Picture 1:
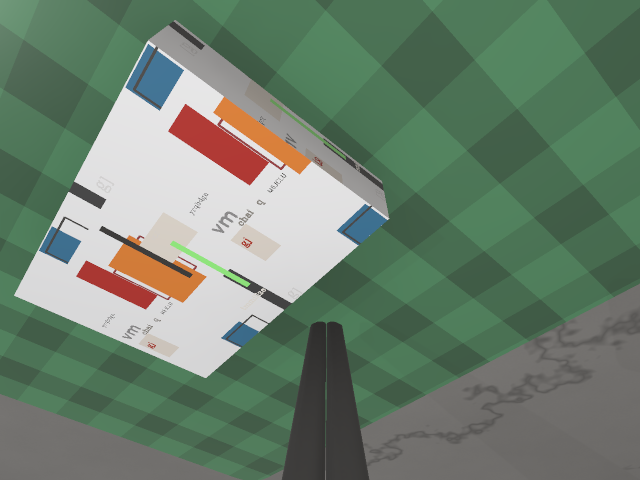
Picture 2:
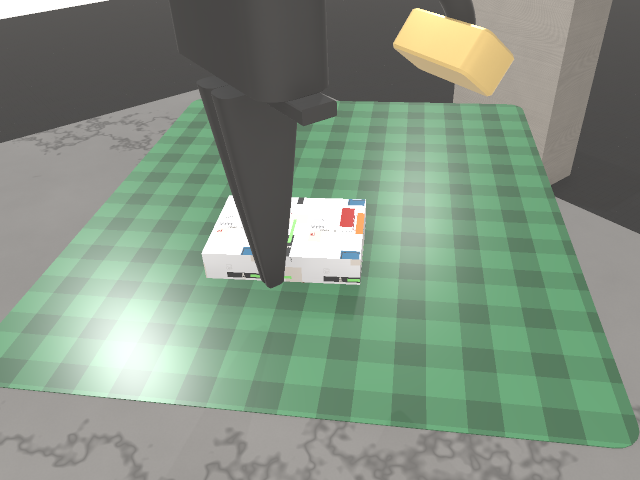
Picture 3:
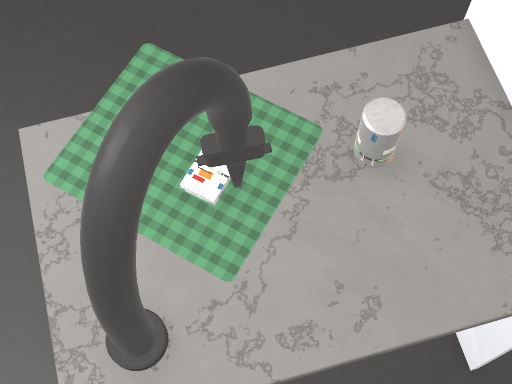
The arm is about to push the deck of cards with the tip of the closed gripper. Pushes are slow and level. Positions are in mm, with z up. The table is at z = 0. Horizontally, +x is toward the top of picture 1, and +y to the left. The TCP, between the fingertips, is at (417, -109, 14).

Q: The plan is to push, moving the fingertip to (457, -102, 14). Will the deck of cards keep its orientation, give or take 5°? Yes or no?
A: No

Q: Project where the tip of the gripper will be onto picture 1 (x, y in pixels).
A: (302, 229)

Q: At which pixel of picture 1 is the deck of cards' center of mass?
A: (194, 239)

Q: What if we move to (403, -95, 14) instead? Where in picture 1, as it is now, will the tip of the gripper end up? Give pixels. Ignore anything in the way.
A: (287, 355)

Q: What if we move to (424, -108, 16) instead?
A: (323, 319)

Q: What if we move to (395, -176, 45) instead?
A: (555, 465)

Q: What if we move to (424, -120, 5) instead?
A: (363, 295)
